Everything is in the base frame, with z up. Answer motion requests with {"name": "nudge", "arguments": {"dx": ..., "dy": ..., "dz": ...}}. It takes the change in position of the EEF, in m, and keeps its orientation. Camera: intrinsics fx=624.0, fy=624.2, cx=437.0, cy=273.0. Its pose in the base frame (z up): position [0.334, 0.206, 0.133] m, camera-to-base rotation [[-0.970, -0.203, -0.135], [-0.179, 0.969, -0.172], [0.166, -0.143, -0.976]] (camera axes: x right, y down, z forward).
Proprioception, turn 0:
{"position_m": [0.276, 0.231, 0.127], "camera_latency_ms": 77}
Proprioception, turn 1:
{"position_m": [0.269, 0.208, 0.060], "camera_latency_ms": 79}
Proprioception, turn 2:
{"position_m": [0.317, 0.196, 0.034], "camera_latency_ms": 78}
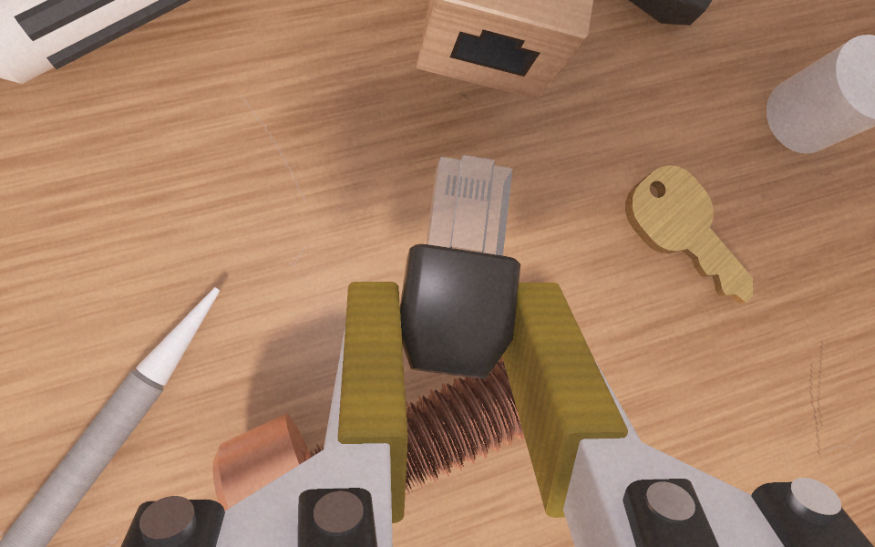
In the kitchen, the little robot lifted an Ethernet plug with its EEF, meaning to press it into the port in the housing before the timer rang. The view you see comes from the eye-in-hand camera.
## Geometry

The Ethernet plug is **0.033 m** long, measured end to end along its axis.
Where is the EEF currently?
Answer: [0.317, 0.196, 0.034]

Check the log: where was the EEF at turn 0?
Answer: [0.276, 0.231, 0.127]

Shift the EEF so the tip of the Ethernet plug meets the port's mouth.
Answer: {"name": "nudge", "arguments": {"dx": 0.000, "dy": -0.020, "dz": 0.000}}
